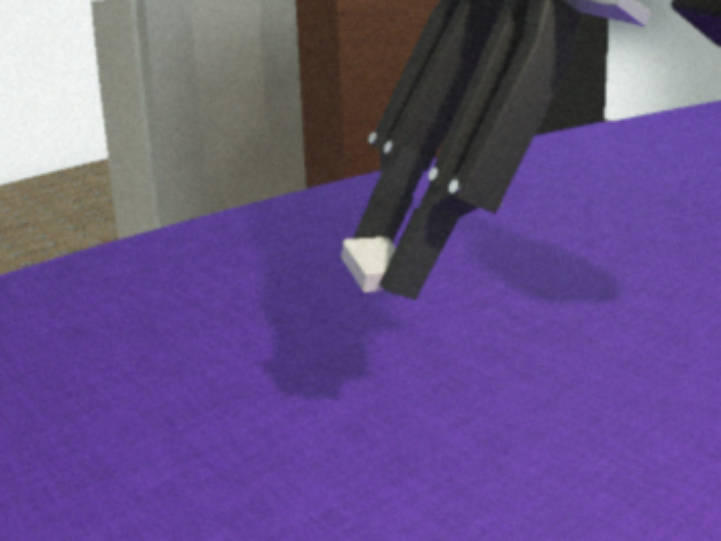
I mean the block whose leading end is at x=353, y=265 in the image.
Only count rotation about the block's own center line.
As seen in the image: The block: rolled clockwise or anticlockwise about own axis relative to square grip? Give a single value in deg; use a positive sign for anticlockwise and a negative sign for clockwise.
-11

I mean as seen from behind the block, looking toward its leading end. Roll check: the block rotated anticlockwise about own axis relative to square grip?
Yes
